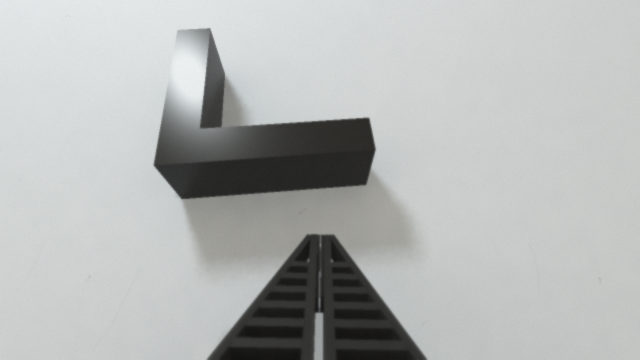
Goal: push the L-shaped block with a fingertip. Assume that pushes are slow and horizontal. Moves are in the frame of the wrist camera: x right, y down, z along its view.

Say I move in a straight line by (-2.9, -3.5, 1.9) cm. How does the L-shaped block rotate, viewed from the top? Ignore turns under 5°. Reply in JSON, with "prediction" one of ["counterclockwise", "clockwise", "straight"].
{"prediction": "straight"}

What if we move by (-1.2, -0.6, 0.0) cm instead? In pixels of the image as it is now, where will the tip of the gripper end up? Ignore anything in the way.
(287, 226)

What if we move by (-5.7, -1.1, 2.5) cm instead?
(193, 208)

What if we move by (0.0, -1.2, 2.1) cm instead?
(320, 205)

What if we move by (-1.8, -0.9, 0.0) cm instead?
(273, 218)
